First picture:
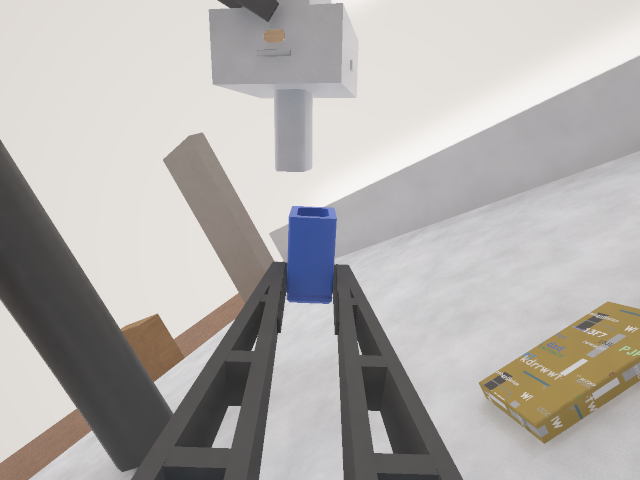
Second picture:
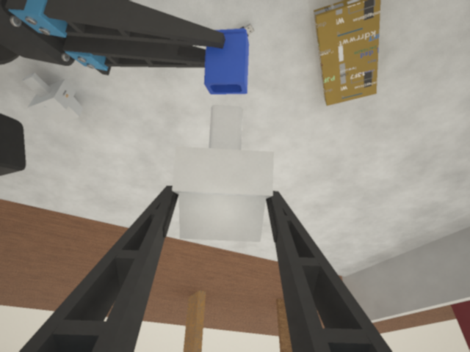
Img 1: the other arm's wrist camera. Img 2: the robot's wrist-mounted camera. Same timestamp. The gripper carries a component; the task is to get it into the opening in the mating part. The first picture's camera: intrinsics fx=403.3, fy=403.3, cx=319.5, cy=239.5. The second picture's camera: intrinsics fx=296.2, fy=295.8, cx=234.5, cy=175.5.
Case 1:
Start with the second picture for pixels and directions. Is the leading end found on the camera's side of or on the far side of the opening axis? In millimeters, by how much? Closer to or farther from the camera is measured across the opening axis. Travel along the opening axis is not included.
camera's side, 7 mm
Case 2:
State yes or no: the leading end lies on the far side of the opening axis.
no
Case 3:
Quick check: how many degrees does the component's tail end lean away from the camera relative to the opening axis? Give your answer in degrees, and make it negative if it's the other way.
-2.0
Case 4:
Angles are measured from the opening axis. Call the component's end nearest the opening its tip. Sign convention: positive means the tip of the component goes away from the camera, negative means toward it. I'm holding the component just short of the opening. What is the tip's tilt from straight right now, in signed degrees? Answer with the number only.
2.0
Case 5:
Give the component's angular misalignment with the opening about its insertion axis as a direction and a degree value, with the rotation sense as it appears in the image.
clockwise 11.1 deg
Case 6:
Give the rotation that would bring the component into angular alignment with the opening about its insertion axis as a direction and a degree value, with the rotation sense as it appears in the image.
anticlockwise 11.1 deg
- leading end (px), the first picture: [294, 170]
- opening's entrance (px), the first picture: [313, 211]
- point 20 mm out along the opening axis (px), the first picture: [315, 145]
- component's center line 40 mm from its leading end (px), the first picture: [293, 25]
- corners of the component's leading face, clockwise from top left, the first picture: [274, 171], [286, 168], [312, 168], [303, 172]
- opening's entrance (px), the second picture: [226, 88]
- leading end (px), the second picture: [227, 109]
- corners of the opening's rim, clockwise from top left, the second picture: [209, 84], [240, 84], [242, 92], [213, 92]
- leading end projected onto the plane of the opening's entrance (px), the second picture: [228, 83]
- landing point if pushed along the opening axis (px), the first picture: [293, 209]
